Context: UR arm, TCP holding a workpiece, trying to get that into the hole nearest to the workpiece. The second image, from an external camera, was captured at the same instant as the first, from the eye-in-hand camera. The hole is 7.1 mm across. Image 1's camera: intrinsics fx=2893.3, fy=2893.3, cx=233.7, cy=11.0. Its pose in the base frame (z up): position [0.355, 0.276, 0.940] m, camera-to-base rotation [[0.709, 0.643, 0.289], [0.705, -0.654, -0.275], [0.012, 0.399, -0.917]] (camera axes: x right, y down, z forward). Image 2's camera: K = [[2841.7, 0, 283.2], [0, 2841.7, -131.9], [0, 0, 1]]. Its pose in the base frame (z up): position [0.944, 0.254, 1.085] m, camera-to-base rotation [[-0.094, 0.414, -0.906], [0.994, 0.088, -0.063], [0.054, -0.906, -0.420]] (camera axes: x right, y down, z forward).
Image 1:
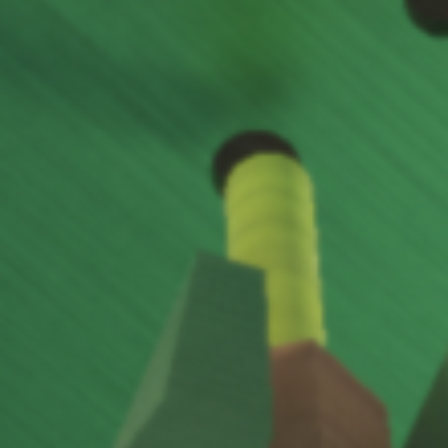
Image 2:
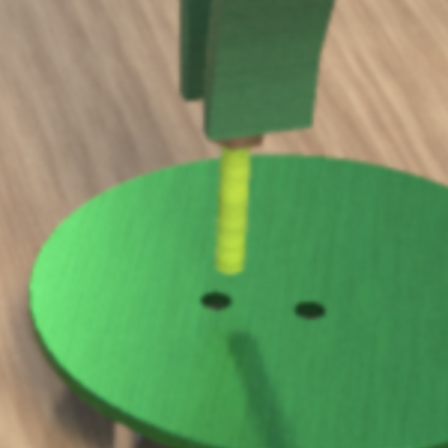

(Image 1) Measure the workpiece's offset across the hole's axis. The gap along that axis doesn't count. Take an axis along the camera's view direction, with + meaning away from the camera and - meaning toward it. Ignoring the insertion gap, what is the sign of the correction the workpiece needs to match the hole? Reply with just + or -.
+
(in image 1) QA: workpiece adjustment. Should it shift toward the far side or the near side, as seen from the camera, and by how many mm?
Far side, 2.5 mm
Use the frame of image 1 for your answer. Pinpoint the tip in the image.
(269, 192)
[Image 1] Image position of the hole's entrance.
(256, 171)
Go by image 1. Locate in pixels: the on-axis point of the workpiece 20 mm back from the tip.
(276, 328)
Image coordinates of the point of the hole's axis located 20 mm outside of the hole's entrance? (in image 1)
(261, 299)
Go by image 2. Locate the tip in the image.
(229, 265)
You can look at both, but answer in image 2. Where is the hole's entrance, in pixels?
(216, 300)
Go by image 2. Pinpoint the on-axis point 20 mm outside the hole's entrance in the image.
(220, 221)
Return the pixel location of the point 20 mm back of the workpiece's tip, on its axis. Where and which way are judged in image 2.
(233, 185)
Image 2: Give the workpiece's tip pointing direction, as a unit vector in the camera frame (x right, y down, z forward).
[-0.05, 0.91, 0.42]
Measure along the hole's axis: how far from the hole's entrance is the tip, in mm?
8.6 mm
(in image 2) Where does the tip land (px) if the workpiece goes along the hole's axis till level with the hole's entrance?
(227, 298)
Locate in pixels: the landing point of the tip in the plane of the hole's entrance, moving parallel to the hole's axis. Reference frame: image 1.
(266, 141)
